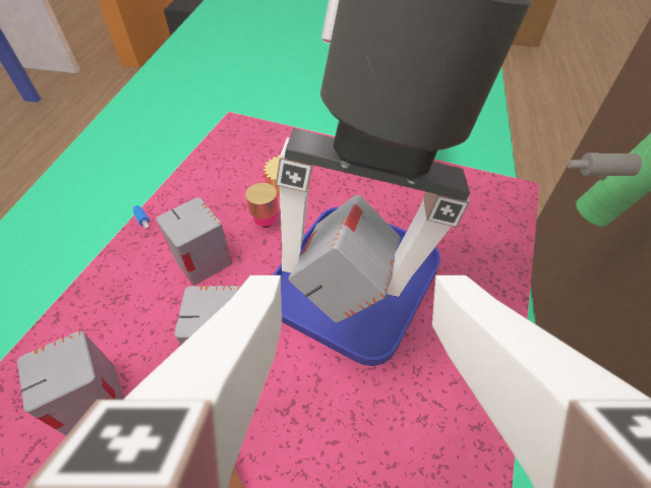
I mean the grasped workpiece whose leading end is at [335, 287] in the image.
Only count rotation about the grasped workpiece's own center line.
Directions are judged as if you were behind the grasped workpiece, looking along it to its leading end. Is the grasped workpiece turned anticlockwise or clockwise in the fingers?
anticlockwise

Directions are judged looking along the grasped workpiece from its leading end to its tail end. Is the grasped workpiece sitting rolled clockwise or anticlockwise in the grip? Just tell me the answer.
clockwise

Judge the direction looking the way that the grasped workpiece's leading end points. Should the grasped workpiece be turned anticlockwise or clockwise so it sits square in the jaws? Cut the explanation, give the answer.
clockwise
